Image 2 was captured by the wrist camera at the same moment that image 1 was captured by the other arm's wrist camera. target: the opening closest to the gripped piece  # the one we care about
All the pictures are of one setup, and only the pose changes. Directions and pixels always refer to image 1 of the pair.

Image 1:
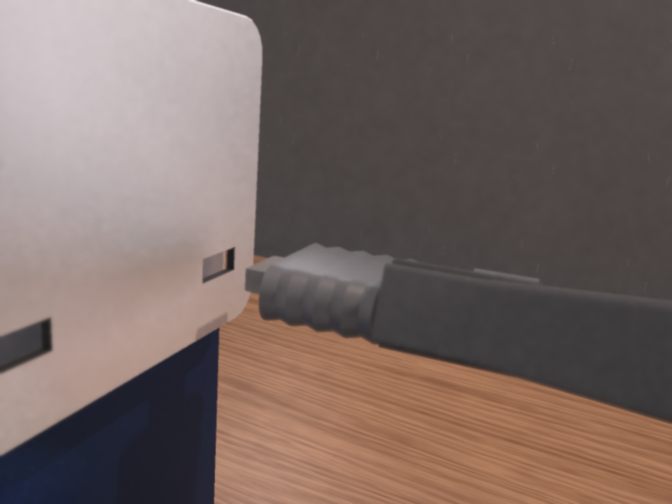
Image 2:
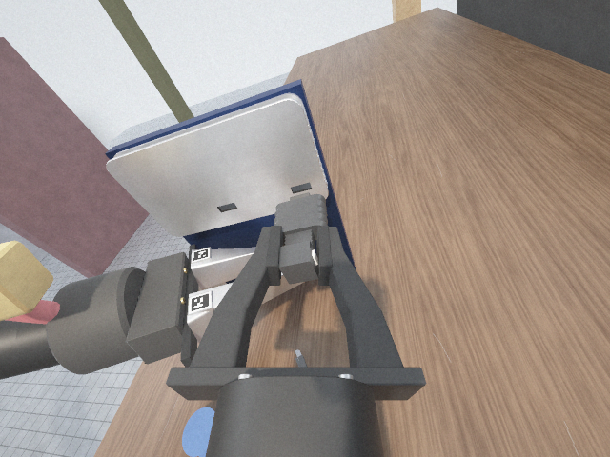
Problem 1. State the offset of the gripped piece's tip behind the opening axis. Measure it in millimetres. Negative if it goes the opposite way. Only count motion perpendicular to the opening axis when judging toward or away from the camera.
-0.2
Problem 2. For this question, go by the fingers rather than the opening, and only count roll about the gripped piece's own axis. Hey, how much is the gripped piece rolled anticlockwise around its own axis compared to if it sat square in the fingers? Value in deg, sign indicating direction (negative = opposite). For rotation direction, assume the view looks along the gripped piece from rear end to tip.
17.6
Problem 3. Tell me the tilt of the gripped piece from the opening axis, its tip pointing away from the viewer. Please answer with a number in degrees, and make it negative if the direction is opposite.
-0.1
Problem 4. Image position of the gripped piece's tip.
[258, 272]
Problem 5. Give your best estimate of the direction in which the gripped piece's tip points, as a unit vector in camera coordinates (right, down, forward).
[-0.93, -0.16, 0.33]

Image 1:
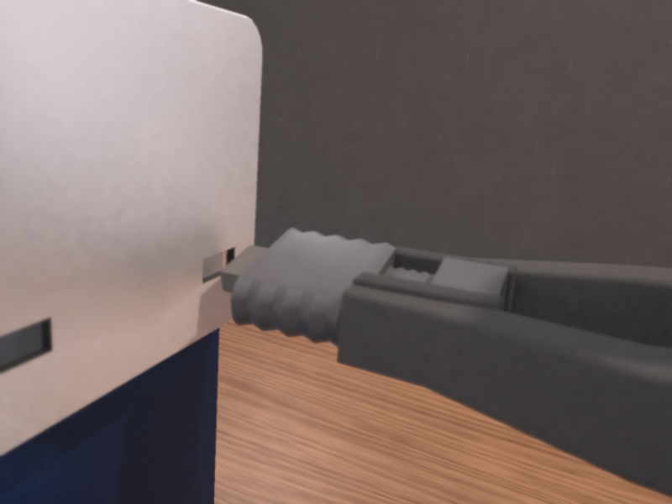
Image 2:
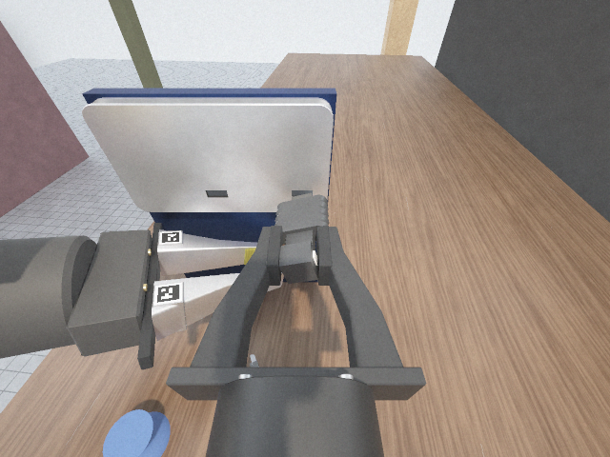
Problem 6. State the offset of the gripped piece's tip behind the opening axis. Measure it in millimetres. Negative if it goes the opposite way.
0.2
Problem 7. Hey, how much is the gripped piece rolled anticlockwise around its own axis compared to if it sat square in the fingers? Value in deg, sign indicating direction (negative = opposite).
15.6
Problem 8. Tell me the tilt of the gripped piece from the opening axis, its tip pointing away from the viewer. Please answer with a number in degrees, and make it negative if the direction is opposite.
1.2
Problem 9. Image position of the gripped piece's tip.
[236, 267]
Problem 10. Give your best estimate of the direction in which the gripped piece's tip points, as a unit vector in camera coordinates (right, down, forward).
[-0.92, -0.16, 0.36]

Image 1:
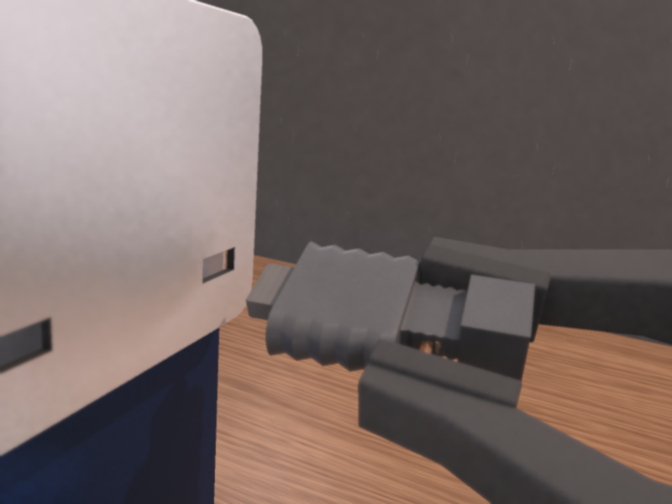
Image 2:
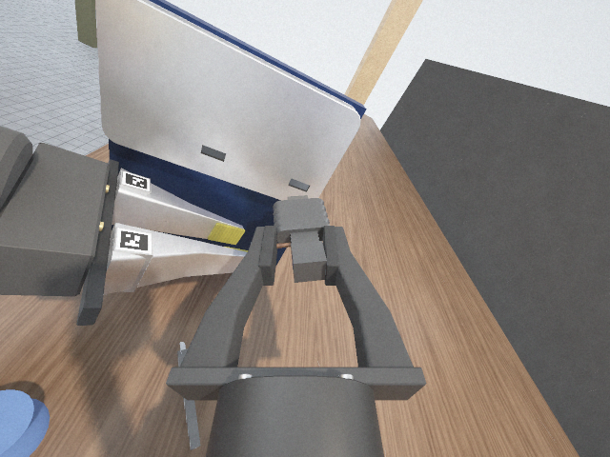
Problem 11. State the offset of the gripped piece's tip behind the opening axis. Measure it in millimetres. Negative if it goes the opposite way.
1.9
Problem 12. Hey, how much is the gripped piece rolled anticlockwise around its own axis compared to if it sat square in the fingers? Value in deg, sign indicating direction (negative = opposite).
-0.1
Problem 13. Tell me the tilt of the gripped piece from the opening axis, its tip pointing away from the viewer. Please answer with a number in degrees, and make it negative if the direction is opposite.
-4.2
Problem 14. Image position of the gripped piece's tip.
[258, 289]
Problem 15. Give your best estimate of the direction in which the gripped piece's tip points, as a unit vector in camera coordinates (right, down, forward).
[-0.95, -0.14, 0.26]
